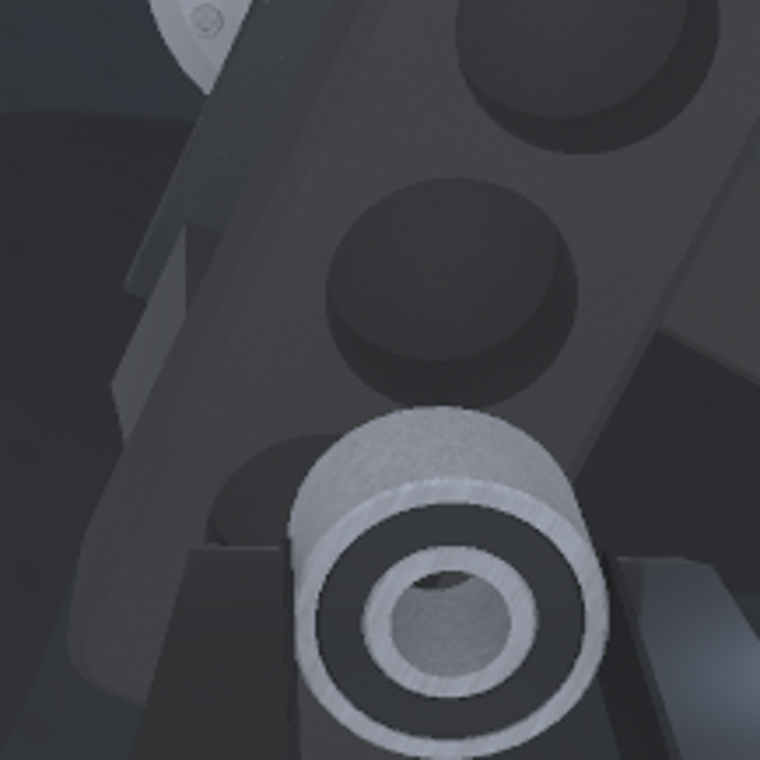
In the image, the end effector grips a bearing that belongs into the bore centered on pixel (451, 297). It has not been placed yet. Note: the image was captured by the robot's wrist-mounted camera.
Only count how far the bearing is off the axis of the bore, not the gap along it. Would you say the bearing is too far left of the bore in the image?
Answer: Yes
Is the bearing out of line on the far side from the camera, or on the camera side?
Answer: On the far side from the camera, 6.6 mm.
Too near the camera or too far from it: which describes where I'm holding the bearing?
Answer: Too far from it.
